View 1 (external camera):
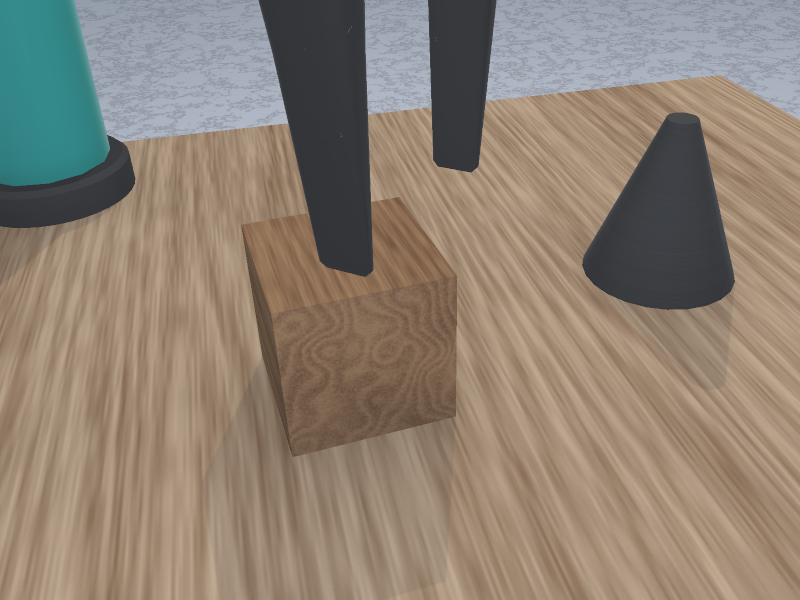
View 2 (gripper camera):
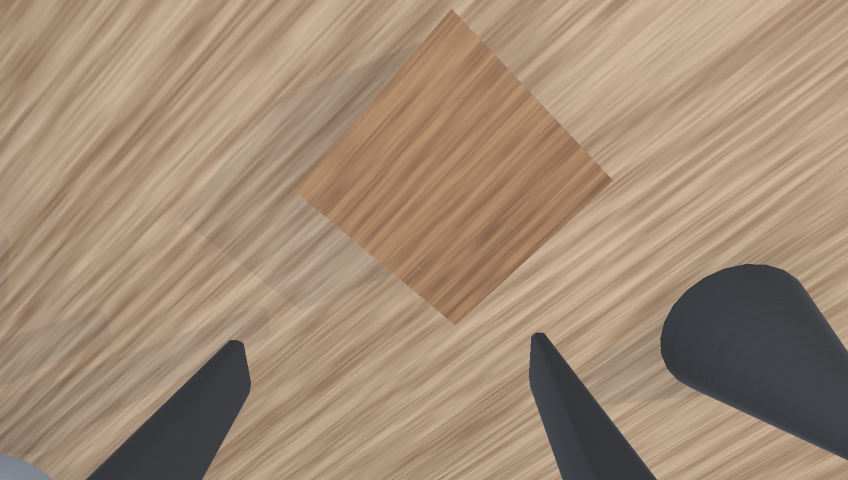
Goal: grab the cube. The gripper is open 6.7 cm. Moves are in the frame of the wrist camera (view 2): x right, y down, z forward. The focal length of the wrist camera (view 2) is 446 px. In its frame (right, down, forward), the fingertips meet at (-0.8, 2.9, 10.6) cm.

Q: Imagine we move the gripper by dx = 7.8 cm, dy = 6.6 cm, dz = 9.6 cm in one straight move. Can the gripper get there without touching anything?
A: Yes

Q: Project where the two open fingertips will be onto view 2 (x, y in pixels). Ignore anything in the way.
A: (503, 451) and (651, 448)

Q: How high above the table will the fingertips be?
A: 2.3 cm
